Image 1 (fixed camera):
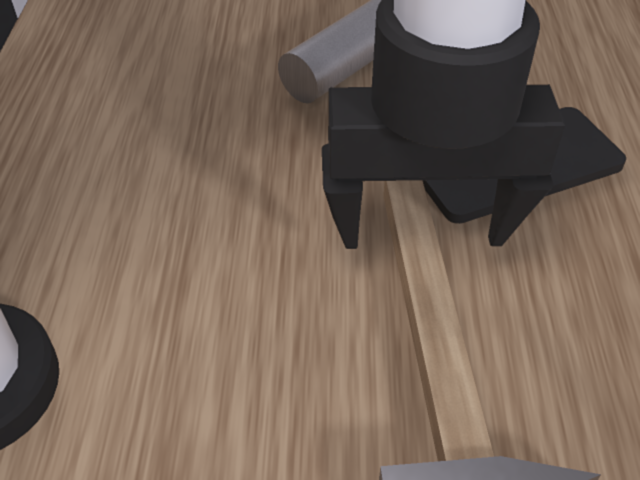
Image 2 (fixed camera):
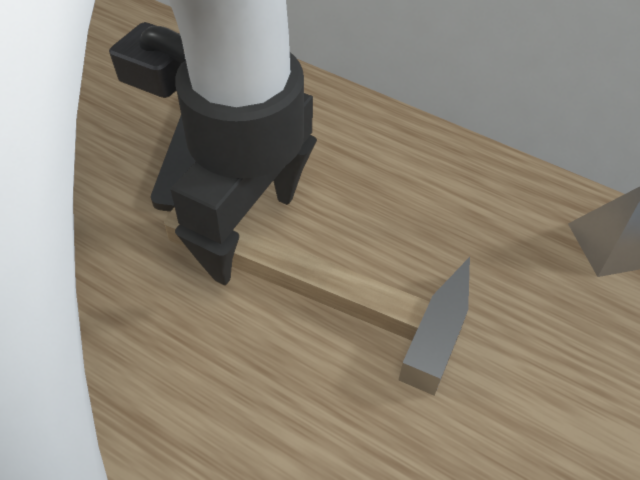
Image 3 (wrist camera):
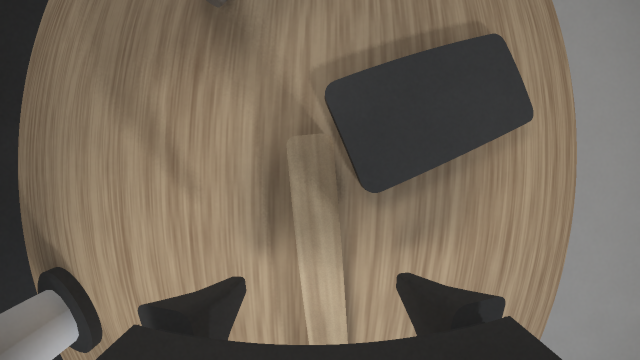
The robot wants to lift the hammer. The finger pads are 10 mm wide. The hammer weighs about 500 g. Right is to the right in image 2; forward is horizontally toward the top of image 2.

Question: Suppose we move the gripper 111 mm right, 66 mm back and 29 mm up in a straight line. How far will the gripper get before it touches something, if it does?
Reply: All the way
